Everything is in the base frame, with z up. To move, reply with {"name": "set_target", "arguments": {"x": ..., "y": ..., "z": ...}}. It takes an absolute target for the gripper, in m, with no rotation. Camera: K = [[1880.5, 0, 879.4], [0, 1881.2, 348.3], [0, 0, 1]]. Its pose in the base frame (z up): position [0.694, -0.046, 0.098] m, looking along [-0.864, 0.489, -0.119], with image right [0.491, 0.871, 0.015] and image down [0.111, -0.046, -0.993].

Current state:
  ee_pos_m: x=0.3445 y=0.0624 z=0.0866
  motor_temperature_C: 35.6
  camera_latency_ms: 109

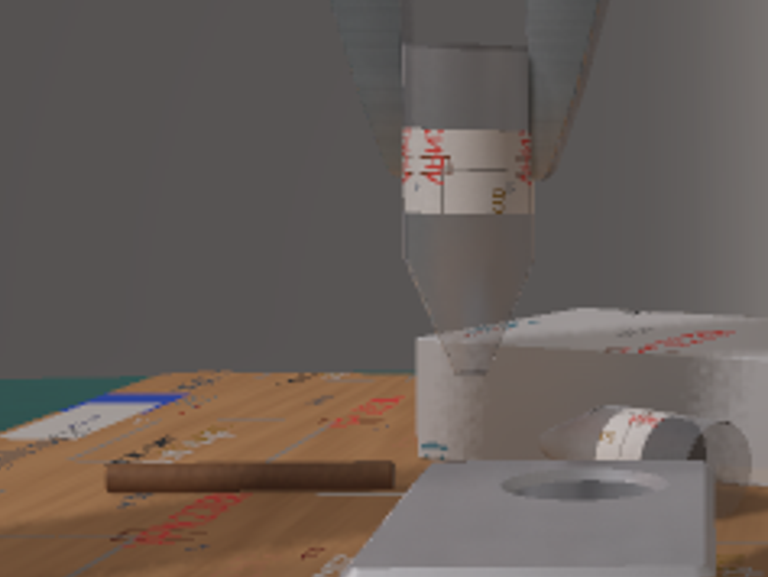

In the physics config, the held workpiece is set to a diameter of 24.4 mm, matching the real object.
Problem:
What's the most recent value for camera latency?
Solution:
109 ms
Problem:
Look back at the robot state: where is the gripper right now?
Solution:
x=0.3445 y=0.0624 z=0.0866
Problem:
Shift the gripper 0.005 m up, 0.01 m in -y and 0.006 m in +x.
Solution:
{"name": "set_target", "arguments": {"x": 0.3505, "y": 0.0524, "z": 0.0916}}
